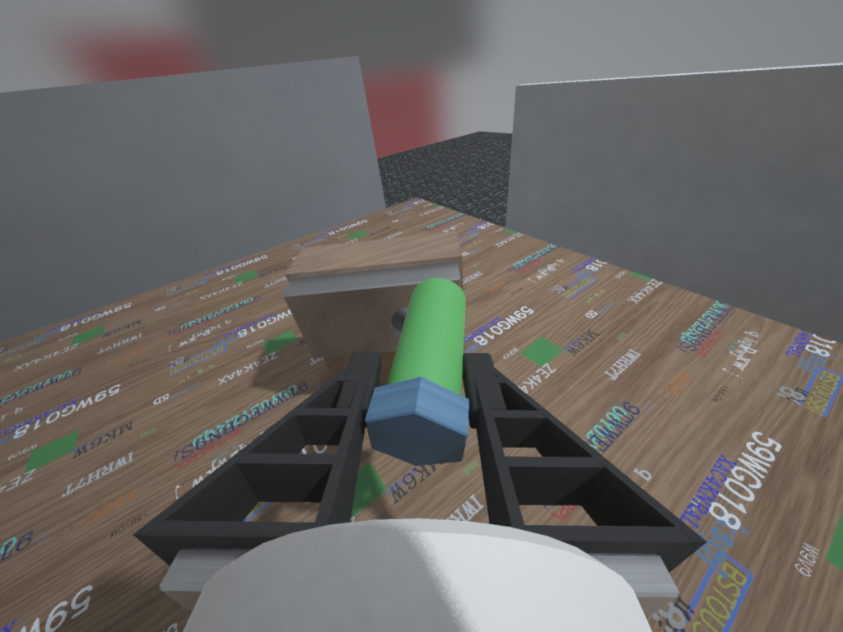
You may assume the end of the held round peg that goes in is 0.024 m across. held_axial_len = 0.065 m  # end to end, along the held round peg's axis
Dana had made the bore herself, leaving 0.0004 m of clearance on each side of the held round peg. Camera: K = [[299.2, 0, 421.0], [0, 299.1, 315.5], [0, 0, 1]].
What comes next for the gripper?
Tilt the held round peg's rear end 9° to the right, pivoting on its leading end. Move the held round peg 13 mm to the left and 30 mm away from the viewer. Then slide it straight in.
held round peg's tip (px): (438, 300)
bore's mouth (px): (412, 324)
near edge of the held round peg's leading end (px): (438, 278)
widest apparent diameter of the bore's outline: 45 px
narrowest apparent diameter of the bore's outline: 34 px
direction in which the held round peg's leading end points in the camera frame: [0.14, -0.65, 0.75]
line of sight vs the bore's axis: 41°
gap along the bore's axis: 19 mm
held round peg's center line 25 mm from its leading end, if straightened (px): (442, 340)
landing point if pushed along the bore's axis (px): (436, 277)
